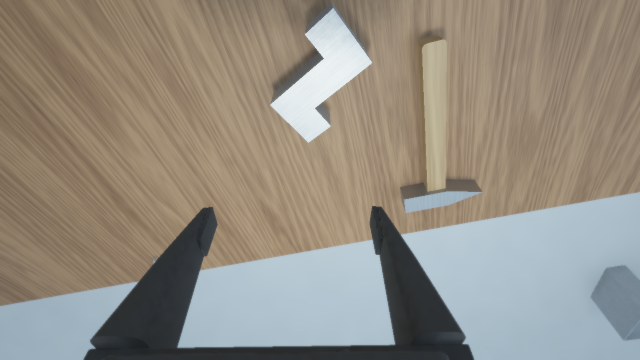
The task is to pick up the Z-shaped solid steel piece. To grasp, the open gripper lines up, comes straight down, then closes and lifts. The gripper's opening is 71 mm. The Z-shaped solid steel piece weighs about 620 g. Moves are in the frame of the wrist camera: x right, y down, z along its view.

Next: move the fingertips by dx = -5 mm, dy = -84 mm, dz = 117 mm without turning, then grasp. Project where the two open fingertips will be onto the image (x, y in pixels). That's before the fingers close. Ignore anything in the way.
[257, 98] and [342, 98]

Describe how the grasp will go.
It's held firmly, and lifts cleanly.

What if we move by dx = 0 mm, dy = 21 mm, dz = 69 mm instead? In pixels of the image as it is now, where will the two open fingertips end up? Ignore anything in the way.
[250, 234] and [353, 233]

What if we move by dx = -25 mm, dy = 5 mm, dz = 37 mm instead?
[194, 216] and [317, 215]

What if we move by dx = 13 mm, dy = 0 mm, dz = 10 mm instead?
[249, 212] and [393, 212]

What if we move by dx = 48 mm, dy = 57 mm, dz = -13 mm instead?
[319, 356] and [489, 354]
